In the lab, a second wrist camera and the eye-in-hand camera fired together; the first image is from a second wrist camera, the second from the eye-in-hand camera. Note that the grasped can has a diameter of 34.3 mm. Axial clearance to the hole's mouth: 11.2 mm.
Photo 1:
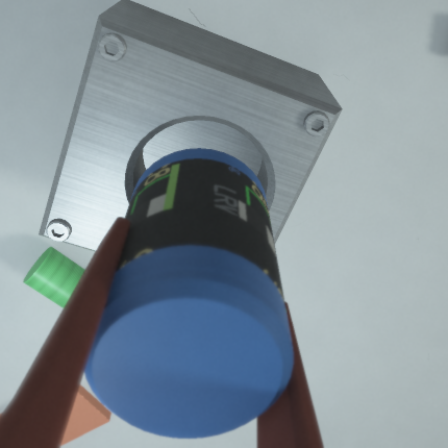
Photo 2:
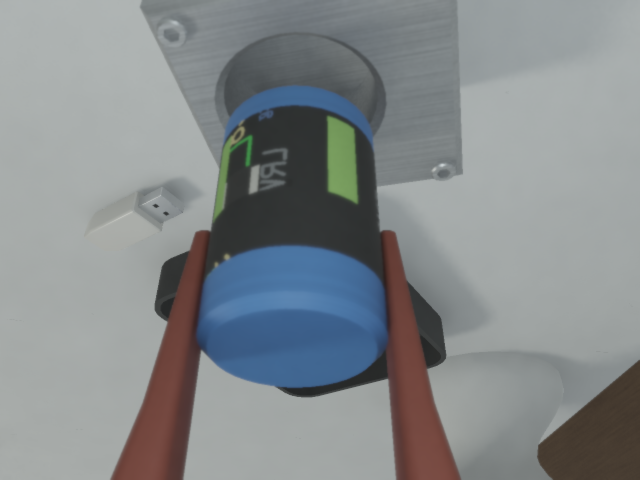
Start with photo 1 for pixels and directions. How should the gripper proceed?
It's lined up and straight, so slide it straight in.
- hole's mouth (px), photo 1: (200, 186)
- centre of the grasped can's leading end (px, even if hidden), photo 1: (199, 206)
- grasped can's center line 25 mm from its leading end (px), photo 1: (195, 264)
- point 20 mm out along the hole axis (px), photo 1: (197, 224)
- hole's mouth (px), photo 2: (300, 107)
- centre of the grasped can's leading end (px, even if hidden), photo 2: (299, 139)
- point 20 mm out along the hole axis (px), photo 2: (299, 166)
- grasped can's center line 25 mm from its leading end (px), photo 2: (296, 223)
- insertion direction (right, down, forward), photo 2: [0.00, -0.79, 0.61]
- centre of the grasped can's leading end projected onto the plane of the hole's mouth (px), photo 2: (300, 107)
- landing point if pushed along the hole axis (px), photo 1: (201, 186)
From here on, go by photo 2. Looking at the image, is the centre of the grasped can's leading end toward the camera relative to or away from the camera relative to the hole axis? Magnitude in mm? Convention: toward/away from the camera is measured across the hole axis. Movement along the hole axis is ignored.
0 mm
